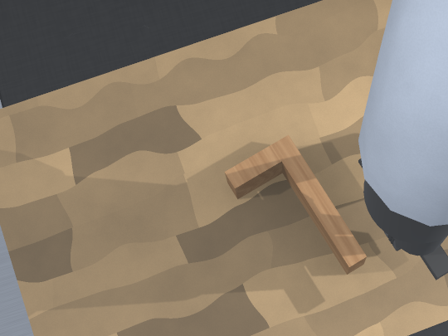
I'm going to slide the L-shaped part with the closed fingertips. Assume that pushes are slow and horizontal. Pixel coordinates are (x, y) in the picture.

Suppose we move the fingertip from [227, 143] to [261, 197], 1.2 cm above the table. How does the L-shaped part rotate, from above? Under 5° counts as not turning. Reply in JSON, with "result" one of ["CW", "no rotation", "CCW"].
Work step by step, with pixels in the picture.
In the picture, it goes mostly down.
The center of mass is at [300, 196].
The push's line passes left of the center of mass.
Pushing down, left of the center of mass, turns it counterclockwise.
Answer: {"result": "CCW"}
